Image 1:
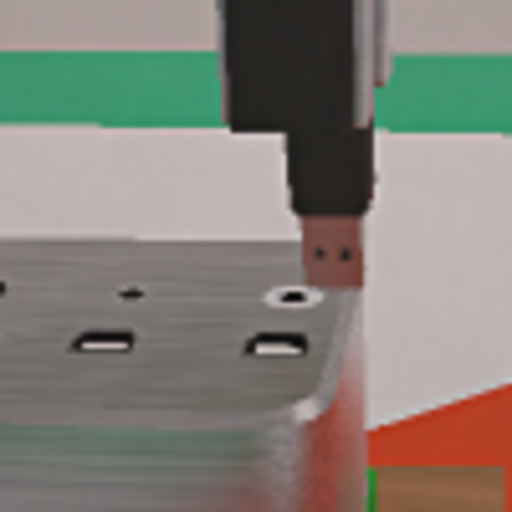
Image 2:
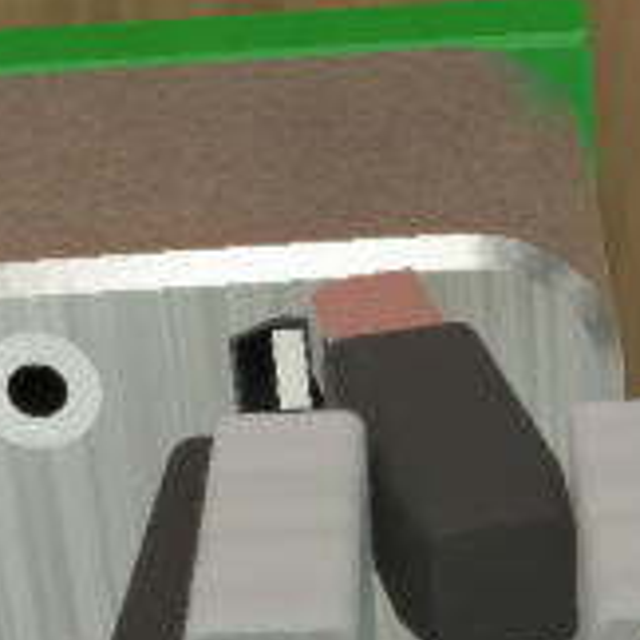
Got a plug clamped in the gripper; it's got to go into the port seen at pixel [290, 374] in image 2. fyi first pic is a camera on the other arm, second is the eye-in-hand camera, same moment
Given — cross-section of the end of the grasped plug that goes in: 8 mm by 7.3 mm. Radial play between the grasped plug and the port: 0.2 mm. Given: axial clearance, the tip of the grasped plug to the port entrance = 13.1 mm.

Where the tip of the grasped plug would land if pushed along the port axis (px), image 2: [365, 250]
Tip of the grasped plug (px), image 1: [337, 274]
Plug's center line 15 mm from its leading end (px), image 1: [332, 179]
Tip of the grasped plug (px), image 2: [361, 325]
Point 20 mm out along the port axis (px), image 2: [278, 503]
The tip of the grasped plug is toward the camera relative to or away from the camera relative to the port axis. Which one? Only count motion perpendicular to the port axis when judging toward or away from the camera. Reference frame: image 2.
Toward
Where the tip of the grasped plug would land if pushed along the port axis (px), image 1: [339, 363]
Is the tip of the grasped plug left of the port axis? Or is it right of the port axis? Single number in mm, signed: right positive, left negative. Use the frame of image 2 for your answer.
4.8
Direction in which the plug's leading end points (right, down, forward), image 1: [0.03, 0.85, 0.53]
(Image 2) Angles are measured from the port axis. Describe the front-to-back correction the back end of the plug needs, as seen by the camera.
Leaning away from the camera
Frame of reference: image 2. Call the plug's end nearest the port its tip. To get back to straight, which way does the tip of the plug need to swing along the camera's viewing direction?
Toward the camera
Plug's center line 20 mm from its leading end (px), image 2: [432, 455]
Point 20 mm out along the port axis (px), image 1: [272, 211]
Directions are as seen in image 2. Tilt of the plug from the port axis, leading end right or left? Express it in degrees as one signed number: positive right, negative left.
-13
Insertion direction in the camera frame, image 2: [-0.05, -0.49, 0.87]
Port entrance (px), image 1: [277, 344]
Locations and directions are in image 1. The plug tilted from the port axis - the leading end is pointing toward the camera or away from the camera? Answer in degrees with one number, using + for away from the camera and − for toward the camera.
13
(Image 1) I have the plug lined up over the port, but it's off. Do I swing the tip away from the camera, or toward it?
Toward the camera.
